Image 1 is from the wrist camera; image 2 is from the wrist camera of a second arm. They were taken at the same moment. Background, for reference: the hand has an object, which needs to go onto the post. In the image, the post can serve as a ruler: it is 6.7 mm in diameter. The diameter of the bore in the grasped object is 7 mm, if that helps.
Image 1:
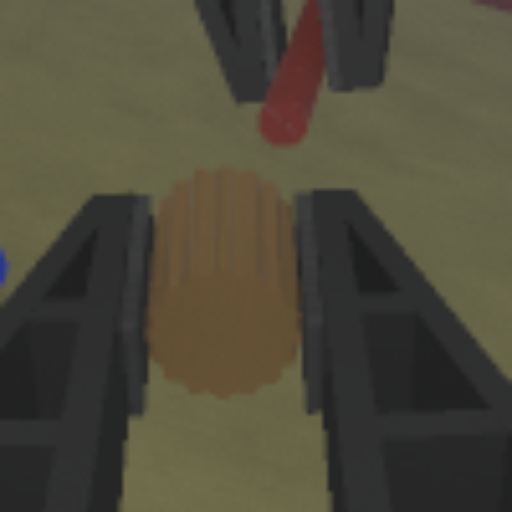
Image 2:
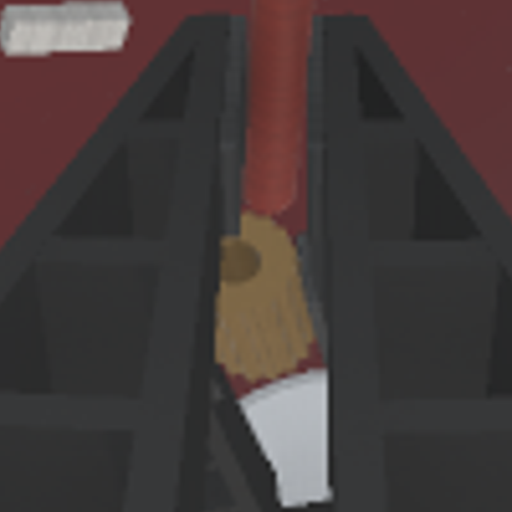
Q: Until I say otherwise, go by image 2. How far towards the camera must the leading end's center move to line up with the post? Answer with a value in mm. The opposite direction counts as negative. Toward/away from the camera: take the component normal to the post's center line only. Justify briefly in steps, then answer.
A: Image 2: leading end at (236, 262), post at (269, 191)
Image 1: leading end at (224, 227), post at (281, 124)
Let g be the gap along the axis, d the offset away from image 2's camera, and s the offset to the right in image 2
s ≈ -3.8 mm
In image 2 it looks 10.5 mm out along the axis: 0.55 g - 0.84 d - 0.02 s = 10.5
In image 1 it looks 14.0 mm out along the axis: 0.47 g + 0.77 d - 0.43 s = 14.0
Solving: g = 22.5 mm, d = 2.3 mm
Answer: +2.3

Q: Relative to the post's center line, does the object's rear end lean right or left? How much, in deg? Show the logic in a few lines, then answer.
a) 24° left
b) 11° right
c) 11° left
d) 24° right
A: Leading end at (236, 262)
20 mm back along its center line: (258, 323)
If it were straight, that would be at (233, 327)
The difference has a component of 24.8 px right
At about 6.56 px/mm, that's 24.8 / 6.56 = 3.8 mm
Its rear end leans asin(3.8 / 20) = 11° that way, so its leading end points left
Answer: b
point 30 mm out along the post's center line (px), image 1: (239, 239)
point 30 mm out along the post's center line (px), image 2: (261, 303)
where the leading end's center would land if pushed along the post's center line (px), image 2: (240, 175)
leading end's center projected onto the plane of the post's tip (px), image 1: (257, 143)
